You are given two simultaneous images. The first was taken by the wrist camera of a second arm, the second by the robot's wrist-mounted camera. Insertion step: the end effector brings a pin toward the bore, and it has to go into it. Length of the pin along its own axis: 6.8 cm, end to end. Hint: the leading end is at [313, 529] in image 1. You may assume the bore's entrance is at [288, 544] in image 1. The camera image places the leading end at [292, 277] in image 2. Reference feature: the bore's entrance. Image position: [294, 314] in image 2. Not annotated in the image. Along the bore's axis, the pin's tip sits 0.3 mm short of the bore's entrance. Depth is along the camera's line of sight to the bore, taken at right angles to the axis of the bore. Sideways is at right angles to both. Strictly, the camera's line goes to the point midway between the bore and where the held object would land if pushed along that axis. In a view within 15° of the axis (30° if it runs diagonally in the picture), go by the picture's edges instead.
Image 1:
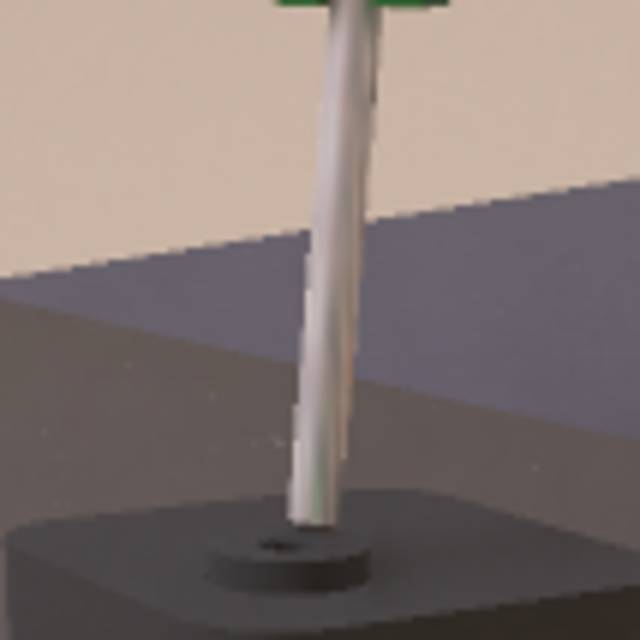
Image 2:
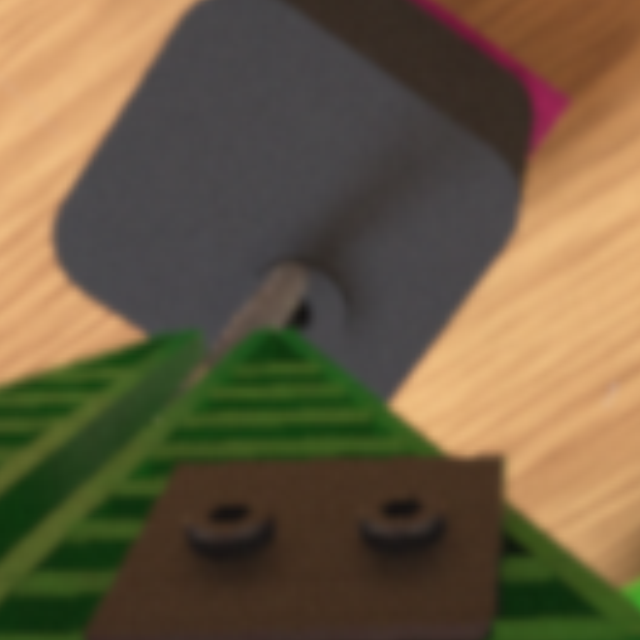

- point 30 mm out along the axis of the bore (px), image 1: [286, 131]
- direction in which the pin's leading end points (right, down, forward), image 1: [-0.09, 0.96, 0.26]
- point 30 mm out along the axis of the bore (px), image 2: [236, 416]
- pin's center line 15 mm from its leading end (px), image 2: [271, 306]
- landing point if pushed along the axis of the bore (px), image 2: [292, 277]
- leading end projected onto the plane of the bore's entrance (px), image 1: [313, 533]
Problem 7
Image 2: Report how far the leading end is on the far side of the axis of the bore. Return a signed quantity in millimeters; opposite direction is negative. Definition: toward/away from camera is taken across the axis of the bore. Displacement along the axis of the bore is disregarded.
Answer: -4.0
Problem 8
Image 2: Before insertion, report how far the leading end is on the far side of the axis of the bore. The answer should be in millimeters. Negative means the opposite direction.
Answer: -4.0
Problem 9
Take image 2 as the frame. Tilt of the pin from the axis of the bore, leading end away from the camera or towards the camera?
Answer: away
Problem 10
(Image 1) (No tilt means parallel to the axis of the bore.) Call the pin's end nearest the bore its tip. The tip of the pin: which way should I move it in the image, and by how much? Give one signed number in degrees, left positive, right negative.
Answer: -5°
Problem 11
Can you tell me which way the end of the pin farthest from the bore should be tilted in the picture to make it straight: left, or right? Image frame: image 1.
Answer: Left
